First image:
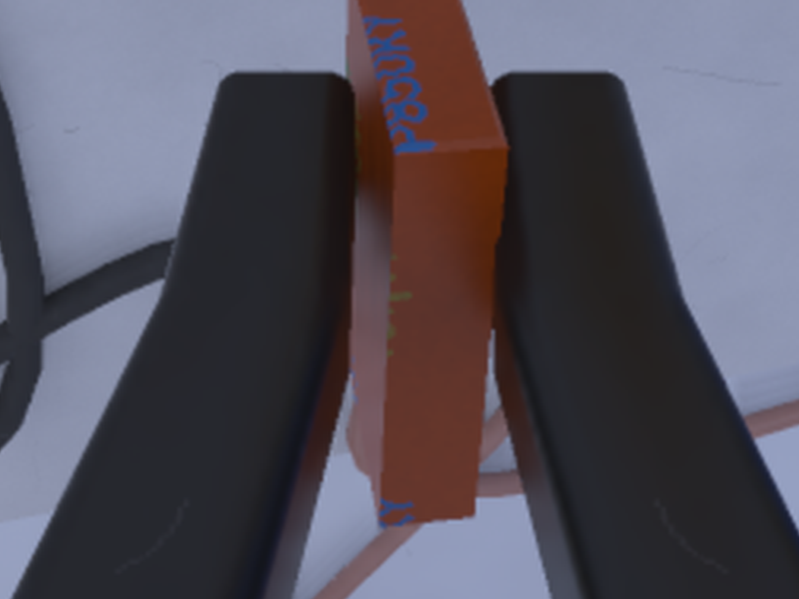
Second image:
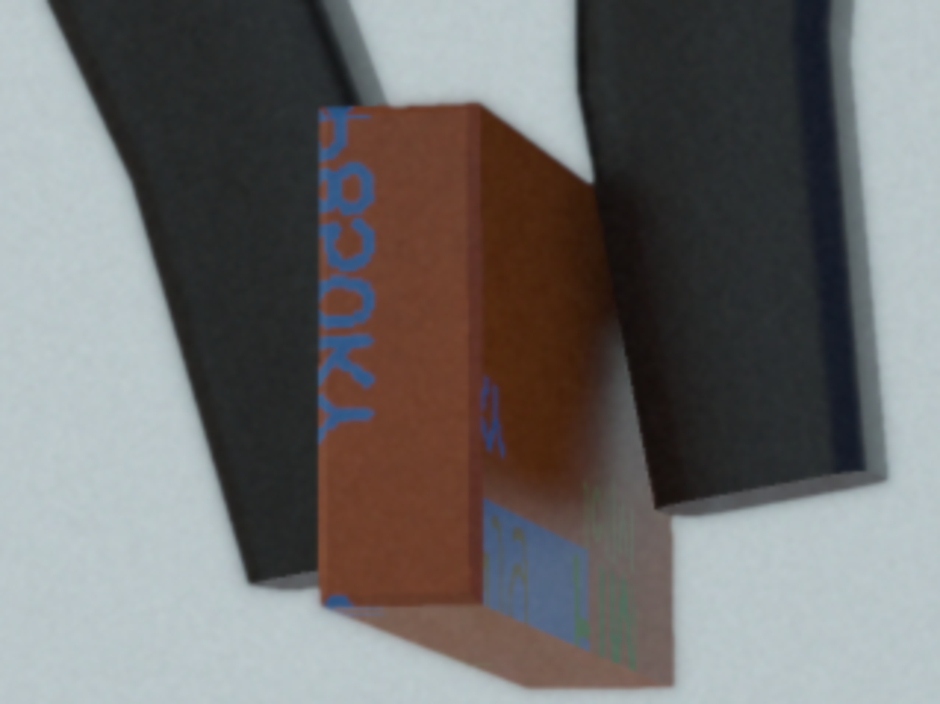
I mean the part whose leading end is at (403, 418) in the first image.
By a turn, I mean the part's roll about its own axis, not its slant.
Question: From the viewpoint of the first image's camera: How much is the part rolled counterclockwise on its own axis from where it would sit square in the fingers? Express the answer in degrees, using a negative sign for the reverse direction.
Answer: 10
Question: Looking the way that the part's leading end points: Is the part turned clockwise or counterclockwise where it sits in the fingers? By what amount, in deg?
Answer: counterclockwise, 10 deg
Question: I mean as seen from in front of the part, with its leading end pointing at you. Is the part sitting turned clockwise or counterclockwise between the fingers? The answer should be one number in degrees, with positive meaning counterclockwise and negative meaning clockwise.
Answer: -10
